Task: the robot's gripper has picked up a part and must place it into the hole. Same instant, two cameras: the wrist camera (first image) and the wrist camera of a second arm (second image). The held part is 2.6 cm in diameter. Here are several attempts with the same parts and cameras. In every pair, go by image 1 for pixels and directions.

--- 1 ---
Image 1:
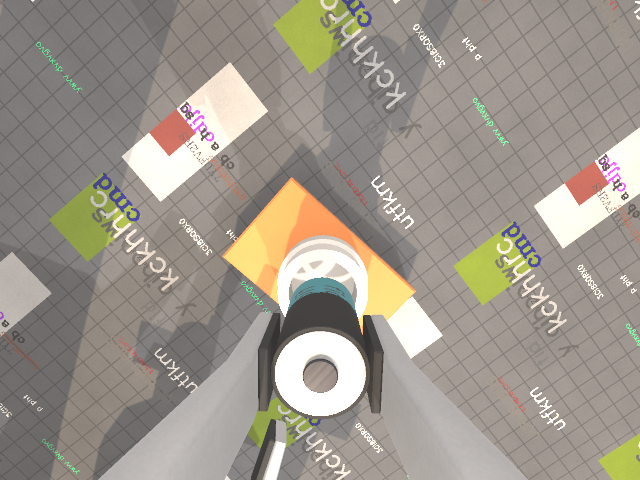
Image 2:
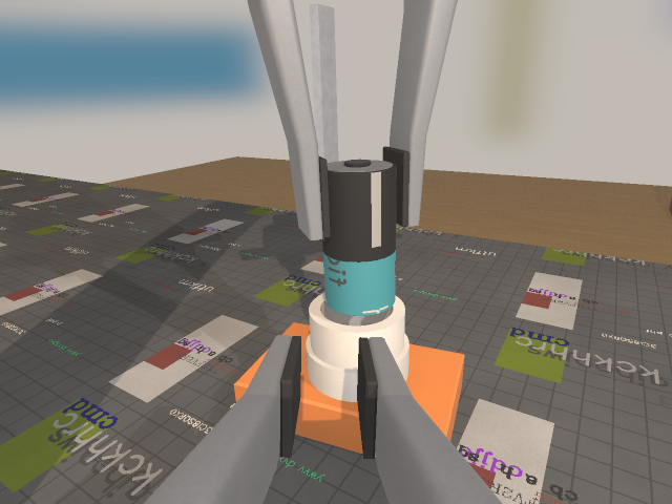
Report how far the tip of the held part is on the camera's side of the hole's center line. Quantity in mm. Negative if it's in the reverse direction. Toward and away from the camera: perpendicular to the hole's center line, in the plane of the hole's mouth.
-4

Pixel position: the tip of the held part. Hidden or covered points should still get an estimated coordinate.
(321, 308)

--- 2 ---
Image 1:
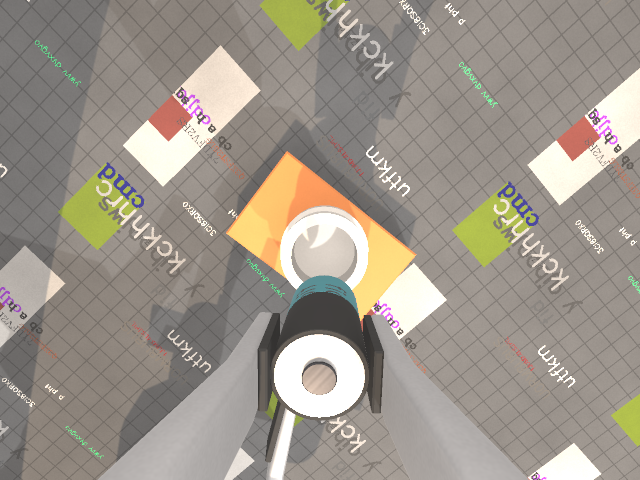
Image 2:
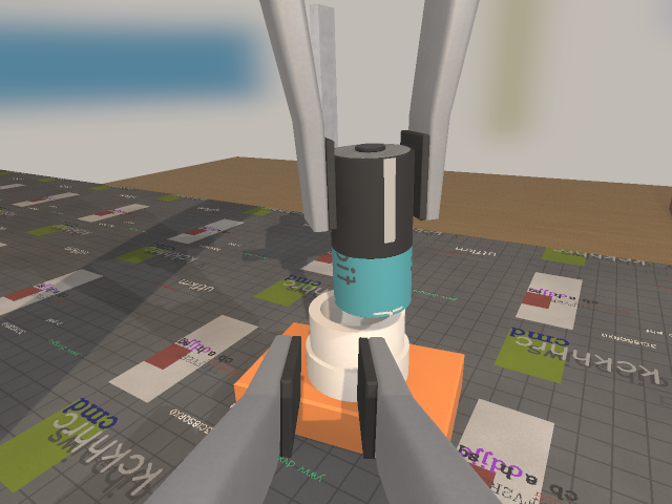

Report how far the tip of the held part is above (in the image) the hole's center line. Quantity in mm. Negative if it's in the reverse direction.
-18

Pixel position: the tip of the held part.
(324, 306)
